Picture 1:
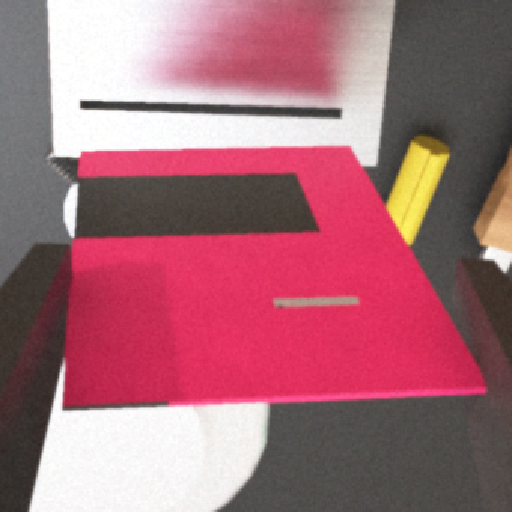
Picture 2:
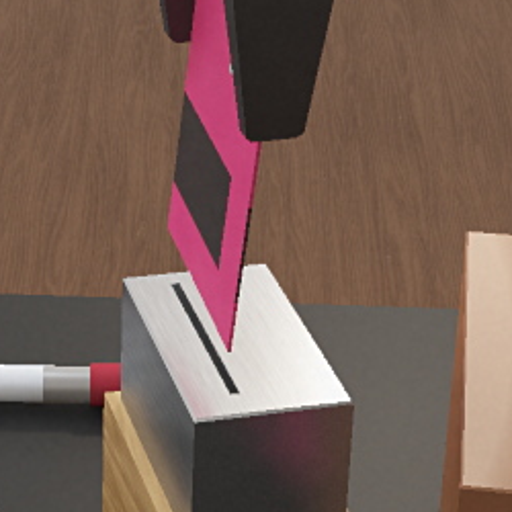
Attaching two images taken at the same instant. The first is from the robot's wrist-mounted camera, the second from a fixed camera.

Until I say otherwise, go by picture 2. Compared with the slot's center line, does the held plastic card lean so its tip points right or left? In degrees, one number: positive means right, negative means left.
-5
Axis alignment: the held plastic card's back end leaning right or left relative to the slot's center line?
Right
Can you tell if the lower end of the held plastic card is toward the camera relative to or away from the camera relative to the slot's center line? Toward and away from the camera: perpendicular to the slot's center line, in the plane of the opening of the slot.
Toward
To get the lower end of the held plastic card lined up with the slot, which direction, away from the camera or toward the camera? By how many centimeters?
Away, 0.2 cm
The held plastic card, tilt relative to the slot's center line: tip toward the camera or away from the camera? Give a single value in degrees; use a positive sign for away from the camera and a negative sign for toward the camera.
5
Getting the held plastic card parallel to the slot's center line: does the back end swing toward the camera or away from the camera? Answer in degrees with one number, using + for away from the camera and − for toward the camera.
5
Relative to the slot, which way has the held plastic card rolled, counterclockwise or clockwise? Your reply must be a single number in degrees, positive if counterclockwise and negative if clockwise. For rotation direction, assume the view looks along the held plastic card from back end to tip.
1
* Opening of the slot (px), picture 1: (211, 109)
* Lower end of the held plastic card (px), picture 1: (216, 149)
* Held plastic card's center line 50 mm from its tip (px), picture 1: (246, 265)
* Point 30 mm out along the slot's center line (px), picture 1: (208, 170)
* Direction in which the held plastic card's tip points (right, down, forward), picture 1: [-0.11, -0.40, 0.91]
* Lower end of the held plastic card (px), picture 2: (198, 287)
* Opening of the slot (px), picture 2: (204, 336)
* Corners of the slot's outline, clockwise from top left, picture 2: (171, 284), (179, 283), (240, 393), (230, 394)
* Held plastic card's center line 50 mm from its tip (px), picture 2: (222, 108)
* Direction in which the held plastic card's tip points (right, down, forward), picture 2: [-0.09, 0.84, 0.53]
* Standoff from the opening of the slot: 1.5 cm
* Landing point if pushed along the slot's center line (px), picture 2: (196, 340)
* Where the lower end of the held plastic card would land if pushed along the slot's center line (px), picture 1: (217, 120)
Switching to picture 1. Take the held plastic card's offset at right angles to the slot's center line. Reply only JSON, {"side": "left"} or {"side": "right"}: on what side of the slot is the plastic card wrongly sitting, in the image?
{"side": "right"}
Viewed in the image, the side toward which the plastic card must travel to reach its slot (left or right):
Left
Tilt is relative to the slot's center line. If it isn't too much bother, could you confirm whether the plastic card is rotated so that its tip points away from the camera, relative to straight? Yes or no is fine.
Yes
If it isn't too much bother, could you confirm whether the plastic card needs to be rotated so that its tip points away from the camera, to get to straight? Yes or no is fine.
No
